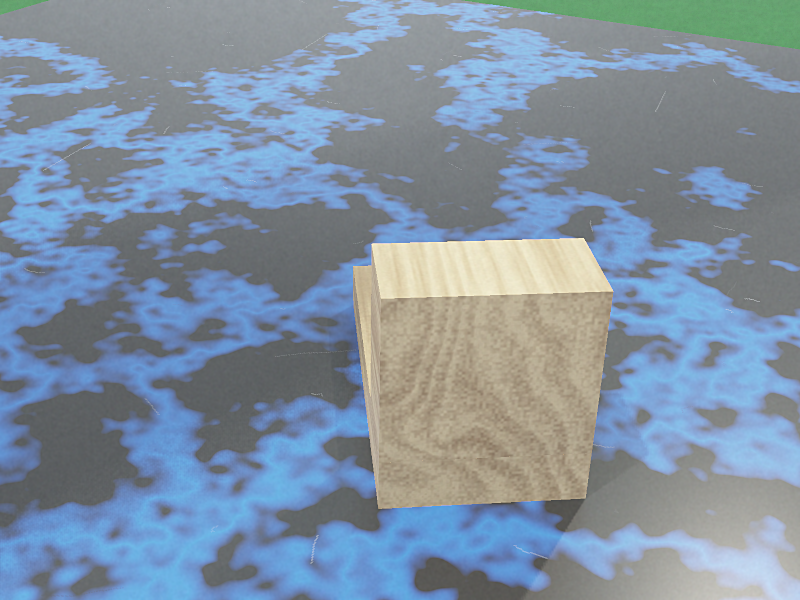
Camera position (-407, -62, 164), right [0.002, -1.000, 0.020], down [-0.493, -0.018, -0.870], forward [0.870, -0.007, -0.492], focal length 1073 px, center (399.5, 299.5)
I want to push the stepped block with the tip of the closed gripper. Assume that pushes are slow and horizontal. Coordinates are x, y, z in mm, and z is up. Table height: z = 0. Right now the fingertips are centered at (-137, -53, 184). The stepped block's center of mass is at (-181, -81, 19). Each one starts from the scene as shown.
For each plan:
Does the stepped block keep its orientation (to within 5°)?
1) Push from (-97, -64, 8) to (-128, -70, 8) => Yes.
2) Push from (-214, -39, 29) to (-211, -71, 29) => No.
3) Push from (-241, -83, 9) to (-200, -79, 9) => Yes.
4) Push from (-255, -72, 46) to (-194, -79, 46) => Yes.
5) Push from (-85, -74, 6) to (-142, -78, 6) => Yes.
